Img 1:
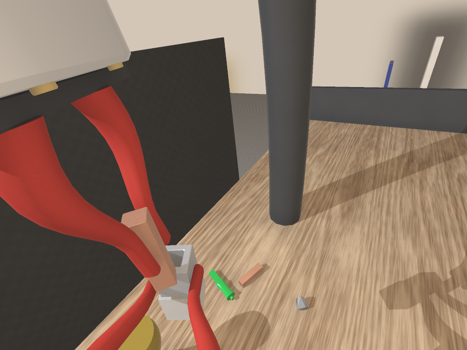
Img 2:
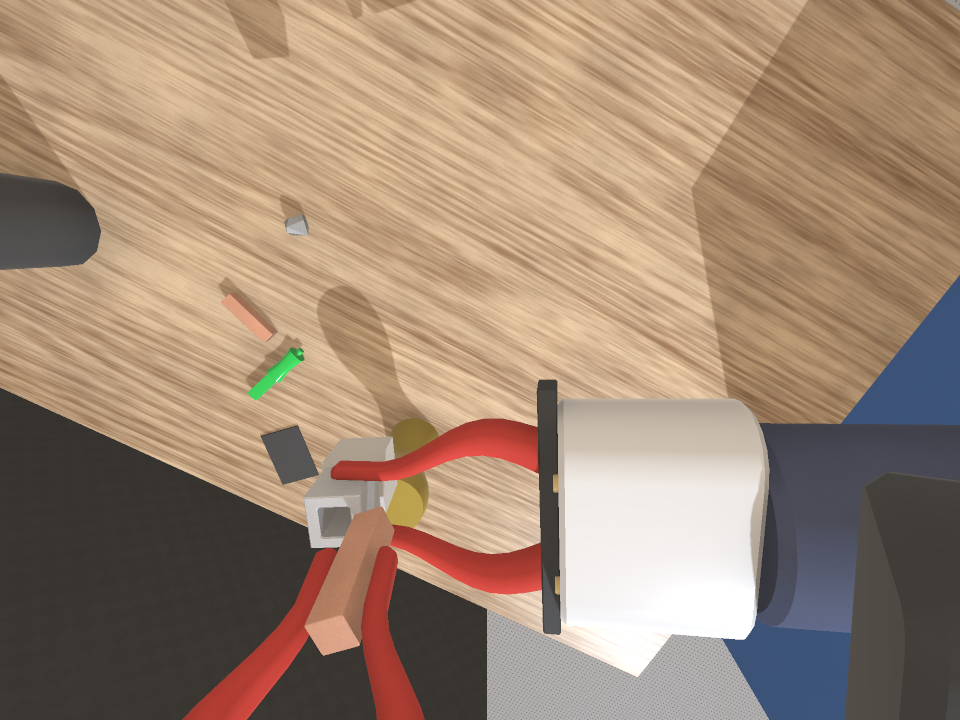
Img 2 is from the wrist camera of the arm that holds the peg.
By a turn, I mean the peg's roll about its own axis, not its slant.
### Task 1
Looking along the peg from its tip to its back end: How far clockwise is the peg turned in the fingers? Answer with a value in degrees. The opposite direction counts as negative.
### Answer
18

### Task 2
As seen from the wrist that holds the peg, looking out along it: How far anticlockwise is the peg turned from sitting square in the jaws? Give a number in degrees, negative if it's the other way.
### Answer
18

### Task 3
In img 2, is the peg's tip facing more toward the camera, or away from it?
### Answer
Away

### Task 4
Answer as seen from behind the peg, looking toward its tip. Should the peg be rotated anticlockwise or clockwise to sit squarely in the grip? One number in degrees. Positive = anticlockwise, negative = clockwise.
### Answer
-18

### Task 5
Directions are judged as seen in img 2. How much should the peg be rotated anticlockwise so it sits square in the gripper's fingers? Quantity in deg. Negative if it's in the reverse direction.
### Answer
-18
